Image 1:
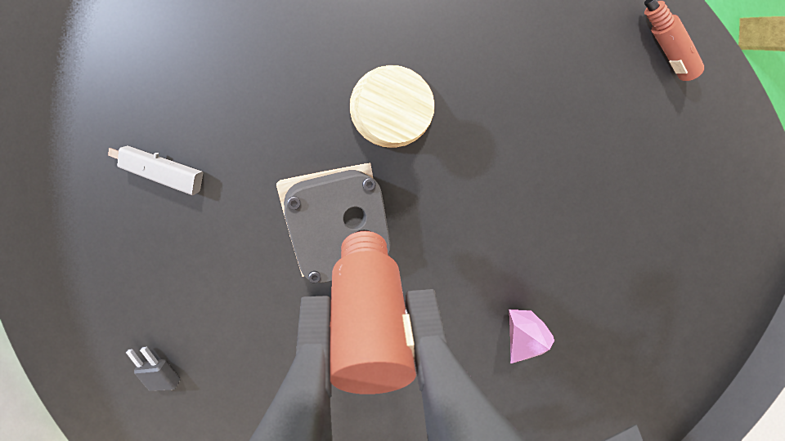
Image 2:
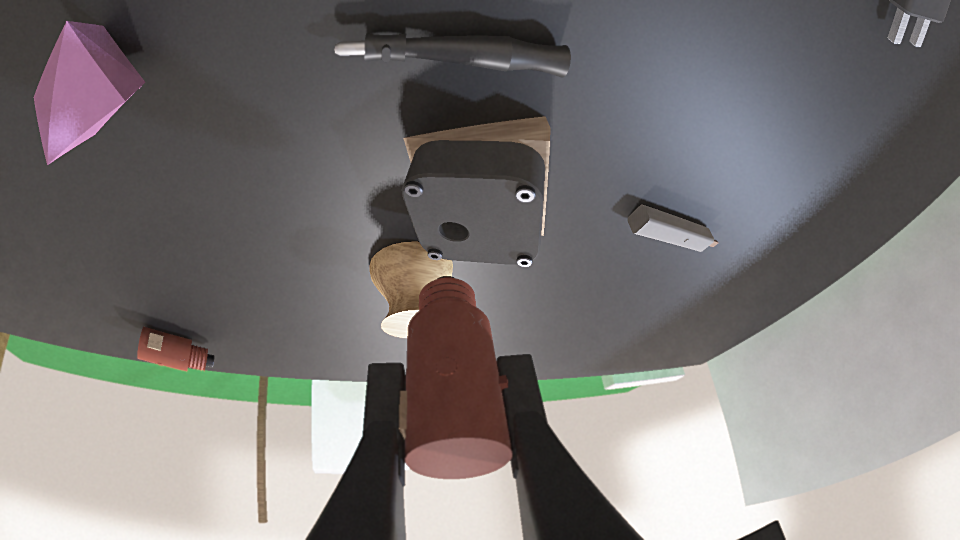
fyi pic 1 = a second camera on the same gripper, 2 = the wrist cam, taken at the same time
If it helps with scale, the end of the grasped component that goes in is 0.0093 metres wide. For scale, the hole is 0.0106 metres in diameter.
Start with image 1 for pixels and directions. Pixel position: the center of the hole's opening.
[355, 218]

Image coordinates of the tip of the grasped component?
[363, 238]

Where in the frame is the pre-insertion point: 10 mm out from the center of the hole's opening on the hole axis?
[360, 224]

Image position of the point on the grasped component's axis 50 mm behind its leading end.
[371, 354]

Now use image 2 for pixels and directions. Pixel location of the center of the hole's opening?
[453, 232]

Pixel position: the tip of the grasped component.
[446, 286]

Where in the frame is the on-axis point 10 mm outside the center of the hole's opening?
[448, 256]

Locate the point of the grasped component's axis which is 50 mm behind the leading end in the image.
[456, 429]

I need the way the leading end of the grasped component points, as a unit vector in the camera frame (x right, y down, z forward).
[-0.10, -0.62, 0.77]

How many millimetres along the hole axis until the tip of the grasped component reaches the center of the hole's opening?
22 mm

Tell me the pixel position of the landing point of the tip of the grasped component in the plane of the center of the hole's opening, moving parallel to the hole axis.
[458, 230]

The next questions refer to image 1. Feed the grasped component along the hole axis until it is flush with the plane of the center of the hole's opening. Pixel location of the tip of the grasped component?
[351, 222]

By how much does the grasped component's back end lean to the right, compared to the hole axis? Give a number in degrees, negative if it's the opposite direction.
-12

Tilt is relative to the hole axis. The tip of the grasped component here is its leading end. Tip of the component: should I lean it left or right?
Left.

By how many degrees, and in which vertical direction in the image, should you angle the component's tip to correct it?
22° down

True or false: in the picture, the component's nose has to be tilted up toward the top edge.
False
